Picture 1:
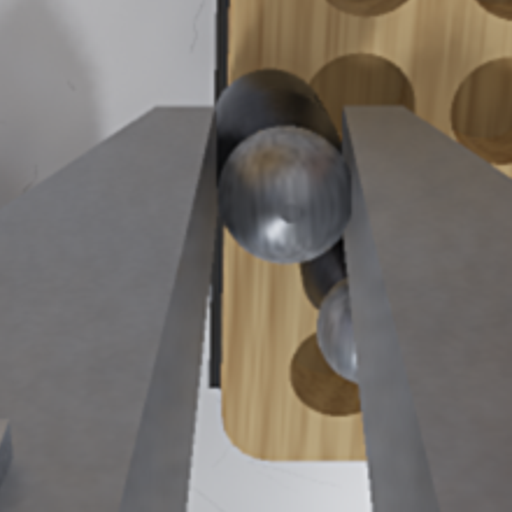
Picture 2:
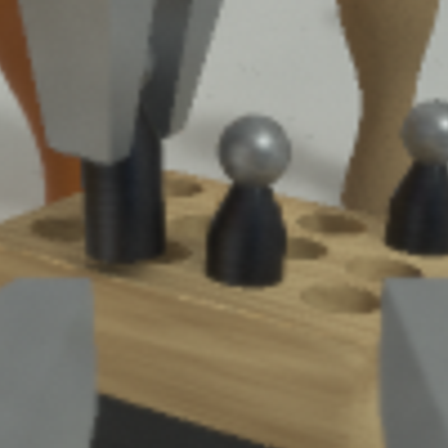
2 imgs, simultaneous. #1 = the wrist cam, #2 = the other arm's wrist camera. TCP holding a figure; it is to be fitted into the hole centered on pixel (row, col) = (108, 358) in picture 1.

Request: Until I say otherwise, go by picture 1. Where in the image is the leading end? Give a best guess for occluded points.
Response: [269, 124]
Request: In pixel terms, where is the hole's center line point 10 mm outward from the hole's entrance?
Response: [367, 128]
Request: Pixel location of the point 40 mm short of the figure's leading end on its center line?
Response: [285, 195]
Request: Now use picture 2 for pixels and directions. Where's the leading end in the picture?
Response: [126, 253]
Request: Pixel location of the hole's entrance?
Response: [152, 250]
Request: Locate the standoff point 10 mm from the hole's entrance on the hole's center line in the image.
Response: [155, 206]
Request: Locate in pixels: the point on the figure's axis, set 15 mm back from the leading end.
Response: [122, 182]
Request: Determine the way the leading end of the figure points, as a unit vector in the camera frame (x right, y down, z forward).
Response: [0.02, 0.95, 0.32]
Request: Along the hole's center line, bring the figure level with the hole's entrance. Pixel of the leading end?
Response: [125, 268]
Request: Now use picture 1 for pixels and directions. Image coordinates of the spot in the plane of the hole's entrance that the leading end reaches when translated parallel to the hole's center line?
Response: [268, 117]
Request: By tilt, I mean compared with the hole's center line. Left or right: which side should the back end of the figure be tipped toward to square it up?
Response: Left
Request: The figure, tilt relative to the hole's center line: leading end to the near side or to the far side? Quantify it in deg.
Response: Far side, 6°
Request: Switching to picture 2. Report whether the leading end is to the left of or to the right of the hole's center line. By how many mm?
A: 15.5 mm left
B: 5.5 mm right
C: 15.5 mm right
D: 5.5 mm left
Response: D
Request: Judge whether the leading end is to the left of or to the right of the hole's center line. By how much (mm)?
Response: Left, 5.5 mm
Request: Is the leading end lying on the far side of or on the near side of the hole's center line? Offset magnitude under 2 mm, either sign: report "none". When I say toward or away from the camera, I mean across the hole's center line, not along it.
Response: Near side
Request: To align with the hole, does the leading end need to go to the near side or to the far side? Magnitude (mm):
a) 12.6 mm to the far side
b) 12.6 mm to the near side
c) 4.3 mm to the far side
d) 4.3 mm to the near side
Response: a
